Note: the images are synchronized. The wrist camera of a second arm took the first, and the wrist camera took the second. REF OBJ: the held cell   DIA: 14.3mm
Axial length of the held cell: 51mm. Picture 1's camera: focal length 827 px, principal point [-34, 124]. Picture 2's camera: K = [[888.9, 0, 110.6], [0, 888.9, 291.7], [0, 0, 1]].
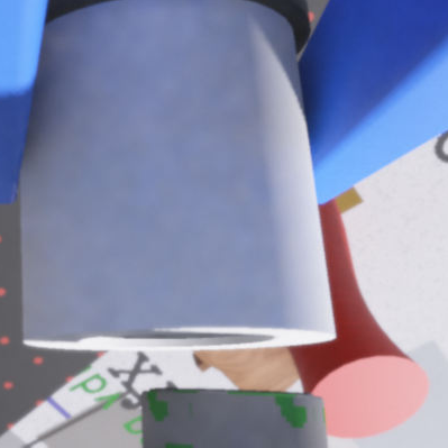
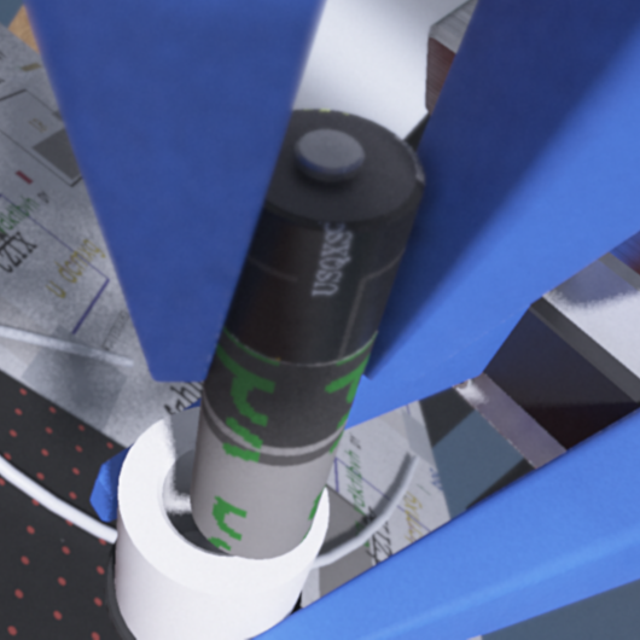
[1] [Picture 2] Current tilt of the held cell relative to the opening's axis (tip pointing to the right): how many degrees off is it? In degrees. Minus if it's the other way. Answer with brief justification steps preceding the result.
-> Tip at [251, 503]
50 mm back along its center line: [326, 162]
If it were straight, that would be at [344, 177]
The difference has a component of 20.6 px to the left
At about 14.01 px/mm, that's 20.6 / 14.01 = 1.5 mm
Its tail end leans asin(1.5 / 50) = 2° that way, so its tip points to the right
=> 2

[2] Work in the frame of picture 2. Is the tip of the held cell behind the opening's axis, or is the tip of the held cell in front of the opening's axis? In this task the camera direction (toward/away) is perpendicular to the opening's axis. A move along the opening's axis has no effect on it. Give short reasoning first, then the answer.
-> Picture 2: tip at [251, 503], opening at [223, 493]
Picture 1: tip at [229, 391], opening at [173, 341]
Let g be the gap along the axis, d the offset away from picture 2's camera, and s the offset to the right in picture 2
s ≈ 3.5 mm
In picture 2 it looks -0.2 mm out along the axis: 0.48 g + 0.87 d - 0.03 s = -0.2
In picture 1 it looks 4.0 mm out along the axis: 1.0 g - 0.06 d - 0.03 s = 4.0
Solving: g = 4.0 mm, d = -2.3 mm
=> in front

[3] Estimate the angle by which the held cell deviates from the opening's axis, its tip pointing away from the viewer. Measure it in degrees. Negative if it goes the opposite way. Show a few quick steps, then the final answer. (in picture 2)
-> If it were straight, the held cell would be seen about 29° from end-on
It's seen about 30° from end-on
Its tail end leans 30 - 29 = 1° away from the viewer, so its tip points toward the viewer
=> -1
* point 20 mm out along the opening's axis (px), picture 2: [244, 401]
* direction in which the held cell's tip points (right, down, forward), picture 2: [0.01, 0.68, 0.74]
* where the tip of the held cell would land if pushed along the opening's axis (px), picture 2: [247, 519]
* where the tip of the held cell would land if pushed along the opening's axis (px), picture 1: [224, 340]
